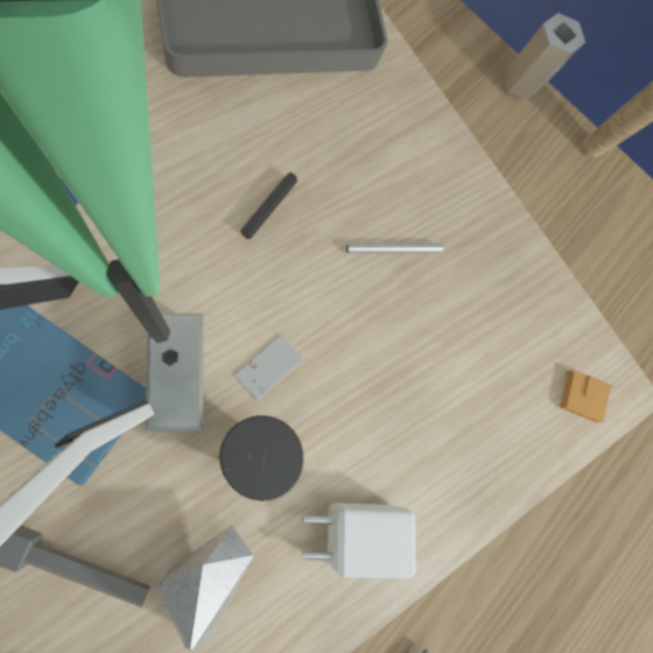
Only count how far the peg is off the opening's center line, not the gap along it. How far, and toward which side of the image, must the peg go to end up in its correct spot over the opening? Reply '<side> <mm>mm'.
right 0.9mm

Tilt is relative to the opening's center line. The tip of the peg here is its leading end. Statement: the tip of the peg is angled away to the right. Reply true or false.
true

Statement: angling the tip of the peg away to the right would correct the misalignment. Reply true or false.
false

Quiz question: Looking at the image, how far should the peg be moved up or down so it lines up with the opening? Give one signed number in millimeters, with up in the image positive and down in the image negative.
-1.3 mm

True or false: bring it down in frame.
True

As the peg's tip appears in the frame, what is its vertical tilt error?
Tip tilted down

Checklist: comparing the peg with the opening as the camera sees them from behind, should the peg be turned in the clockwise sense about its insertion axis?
No

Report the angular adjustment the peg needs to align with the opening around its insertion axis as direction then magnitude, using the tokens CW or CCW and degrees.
CCW 17.2

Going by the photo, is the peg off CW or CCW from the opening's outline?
It's off 17.2° CW.
